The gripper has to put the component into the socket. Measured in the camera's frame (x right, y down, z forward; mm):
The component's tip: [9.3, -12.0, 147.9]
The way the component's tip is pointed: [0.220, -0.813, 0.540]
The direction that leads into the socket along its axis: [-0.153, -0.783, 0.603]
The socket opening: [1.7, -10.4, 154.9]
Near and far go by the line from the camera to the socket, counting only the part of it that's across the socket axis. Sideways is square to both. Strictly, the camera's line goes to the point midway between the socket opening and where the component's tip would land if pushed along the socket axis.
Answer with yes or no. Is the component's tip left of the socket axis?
no
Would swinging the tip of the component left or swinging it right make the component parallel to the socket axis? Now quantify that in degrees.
22 deg left
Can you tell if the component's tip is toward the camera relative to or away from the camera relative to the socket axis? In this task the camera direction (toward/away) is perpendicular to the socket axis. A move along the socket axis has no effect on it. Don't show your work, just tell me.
toward
